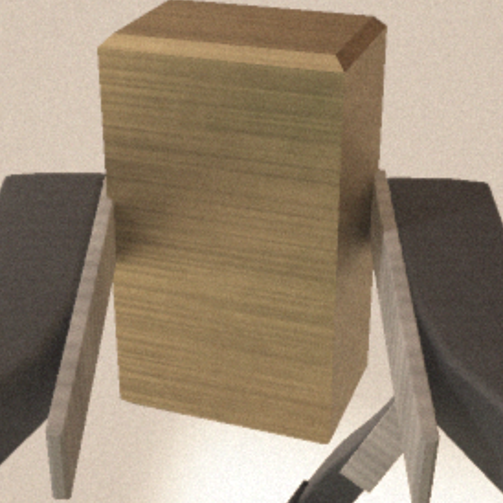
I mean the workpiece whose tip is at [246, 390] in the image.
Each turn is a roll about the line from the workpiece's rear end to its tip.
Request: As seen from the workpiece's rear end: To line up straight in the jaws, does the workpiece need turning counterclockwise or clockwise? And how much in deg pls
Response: counterclockwise, 19°
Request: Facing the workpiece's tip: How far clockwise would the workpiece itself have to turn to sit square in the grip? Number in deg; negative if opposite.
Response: +19
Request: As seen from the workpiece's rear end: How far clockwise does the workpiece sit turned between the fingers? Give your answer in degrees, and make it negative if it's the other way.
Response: +19
